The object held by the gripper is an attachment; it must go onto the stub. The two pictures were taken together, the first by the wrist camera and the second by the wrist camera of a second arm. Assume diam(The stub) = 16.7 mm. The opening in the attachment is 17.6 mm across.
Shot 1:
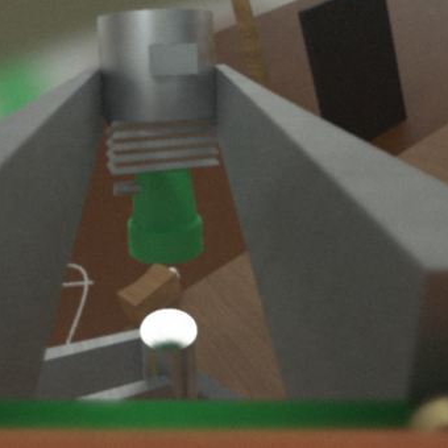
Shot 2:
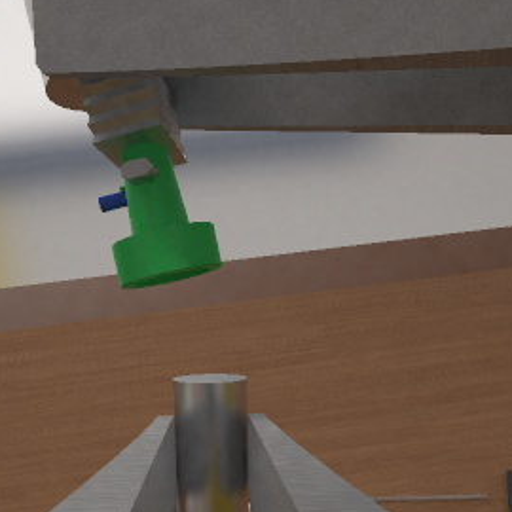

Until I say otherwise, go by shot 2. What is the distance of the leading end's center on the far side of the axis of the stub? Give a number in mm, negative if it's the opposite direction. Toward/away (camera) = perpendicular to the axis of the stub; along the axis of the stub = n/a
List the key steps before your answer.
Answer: Shot 2: leading end at (171, 277), stub at (209, 378)
Shot 1: leading end at (166, 249), stub at (168, 329)
Let g be the gap along the axis, d the offset away from shot 2's camera, and s the offset to the right in shot 2
s ≈ -7.8 mm
In shot 2 it looks 22.1 mm out along the axis: 0.99 g + 0.12 d = 22.1
In shot 1 it looks 0.3 mm across the axis (right is positive): 0.93 d + 0.36 s = 0.3
Solving: g = 21.9 mm, d = 3.3 mm
Answer: 3.3
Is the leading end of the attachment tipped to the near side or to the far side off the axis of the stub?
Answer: near side
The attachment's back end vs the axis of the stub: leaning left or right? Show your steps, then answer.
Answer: Leading end at (171, 277)
30 mm back along its center line: (140, 136)
If it were straight, that would be at (167, 130)
The difference has a component of 27.1 px left
At about 4.74 px/mm, that's 27.1 / 4.74 = 5.7 mm
Its back end leans asin(5.7 / 30) = 11° that way, so its leading end points right
Answer: left
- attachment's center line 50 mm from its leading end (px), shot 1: (158, 87)
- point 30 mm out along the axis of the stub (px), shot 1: (164, 241)
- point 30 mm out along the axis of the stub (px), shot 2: (206, 237)
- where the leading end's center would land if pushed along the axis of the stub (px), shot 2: (175, 377)
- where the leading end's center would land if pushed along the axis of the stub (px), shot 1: (168, 309)
